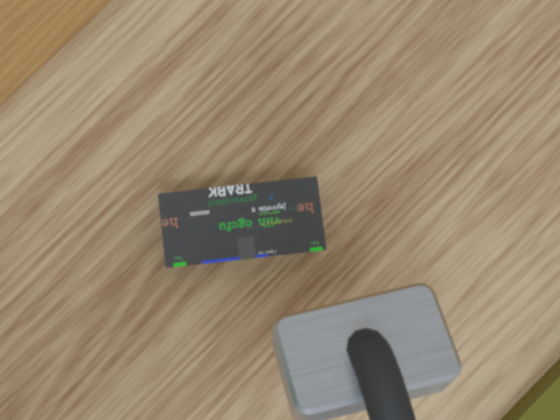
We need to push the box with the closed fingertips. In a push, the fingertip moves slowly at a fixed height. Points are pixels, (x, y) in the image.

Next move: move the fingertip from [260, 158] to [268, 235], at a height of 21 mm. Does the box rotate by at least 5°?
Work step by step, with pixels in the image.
In the image, it goes mostly down.
The center of mass is at [240, 222].
The push's line passes right of the center of mass.
Pushing down, right of the center of mass, turns it clockwise.
Answer: Yes
